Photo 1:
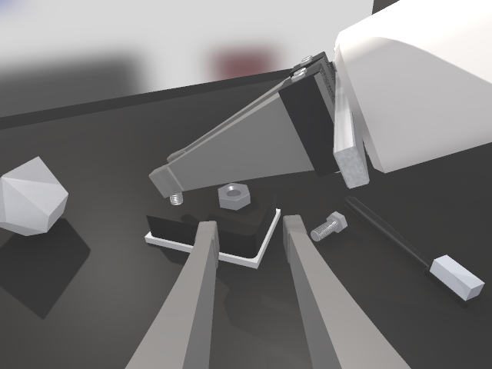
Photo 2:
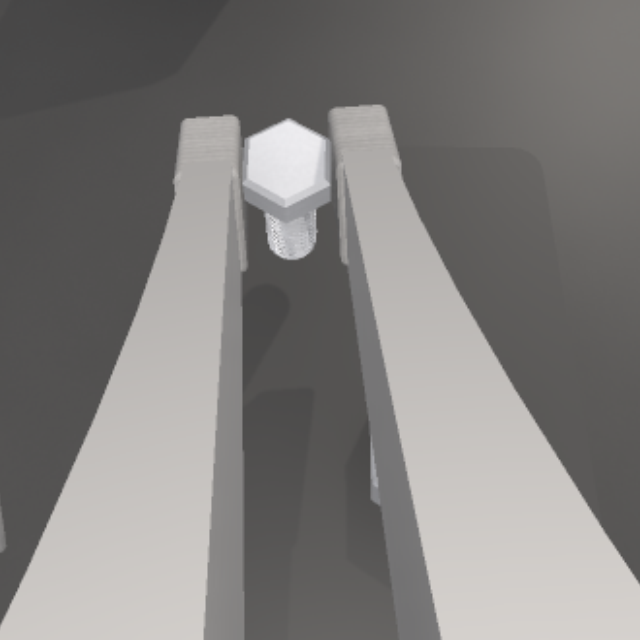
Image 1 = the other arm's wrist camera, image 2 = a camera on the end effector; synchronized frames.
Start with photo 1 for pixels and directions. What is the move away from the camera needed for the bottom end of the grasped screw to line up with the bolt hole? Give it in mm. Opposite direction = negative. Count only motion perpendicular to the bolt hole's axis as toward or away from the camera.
+3.0
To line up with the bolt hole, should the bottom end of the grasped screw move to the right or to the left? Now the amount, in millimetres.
Right, 37.7 mm
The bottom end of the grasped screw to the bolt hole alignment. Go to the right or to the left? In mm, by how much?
Right, 37.7 mm
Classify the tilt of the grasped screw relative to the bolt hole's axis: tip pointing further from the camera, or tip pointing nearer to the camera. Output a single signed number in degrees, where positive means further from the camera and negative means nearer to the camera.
+1
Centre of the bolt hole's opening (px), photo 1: (233, 191)
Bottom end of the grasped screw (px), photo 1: (177, 201)
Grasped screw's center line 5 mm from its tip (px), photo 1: (176, 195)
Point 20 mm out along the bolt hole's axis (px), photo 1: (230, 164)
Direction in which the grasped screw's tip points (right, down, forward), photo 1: [0.00, 0.85, 0.53]
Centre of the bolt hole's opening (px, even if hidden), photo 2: (446, 440)
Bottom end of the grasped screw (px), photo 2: (292, 237)
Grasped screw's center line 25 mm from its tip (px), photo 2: (286, 160)
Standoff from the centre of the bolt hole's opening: 0.4 mm
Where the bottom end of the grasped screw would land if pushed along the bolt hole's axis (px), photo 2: (292, 238)
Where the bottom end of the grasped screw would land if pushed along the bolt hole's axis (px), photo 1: (177, 202)
